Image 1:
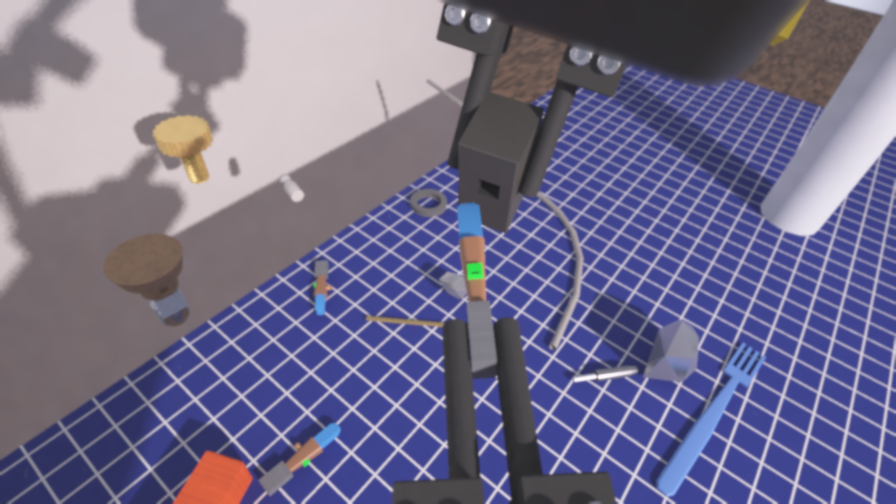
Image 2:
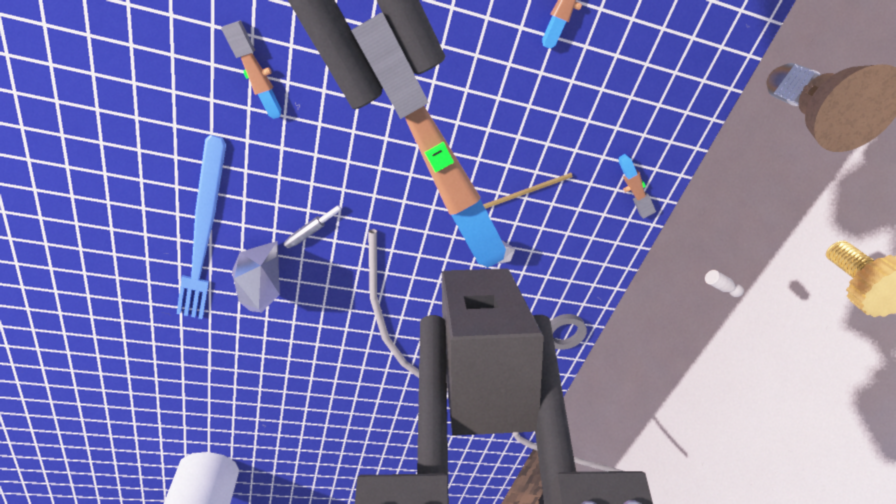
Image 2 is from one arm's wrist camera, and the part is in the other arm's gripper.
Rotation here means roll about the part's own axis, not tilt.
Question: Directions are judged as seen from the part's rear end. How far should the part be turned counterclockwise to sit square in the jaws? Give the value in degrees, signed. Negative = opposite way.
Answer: -4

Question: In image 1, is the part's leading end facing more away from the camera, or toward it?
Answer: Away

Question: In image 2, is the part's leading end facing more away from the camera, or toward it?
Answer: Away
